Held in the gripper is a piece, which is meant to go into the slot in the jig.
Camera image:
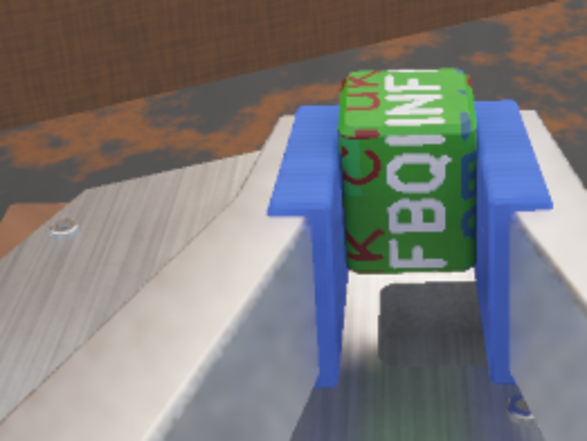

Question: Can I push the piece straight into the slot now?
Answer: No. Shift the piece 4.3 mm to the right and 2.2 mm toward the viewer. Then slide it straight in.
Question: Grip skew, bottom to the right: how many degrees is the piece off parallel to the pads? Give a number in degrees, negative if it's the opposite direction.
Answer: 0
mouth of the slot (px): [444, 321]
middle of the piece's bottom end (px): [410, 240]
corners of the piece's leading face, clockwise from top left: [356, 211], [463, 208], [469, 272], [353, 275]
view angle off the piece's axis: 55°
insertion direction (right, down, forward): [0.04, 0.89, 0.46]
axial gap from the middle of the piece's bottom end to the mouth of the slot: 11.5 mm
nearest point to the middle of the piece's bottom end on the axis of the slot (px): [443, 249]
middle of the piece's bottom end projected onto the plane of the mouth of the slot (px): [412, 311]
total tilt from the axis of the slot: 0°
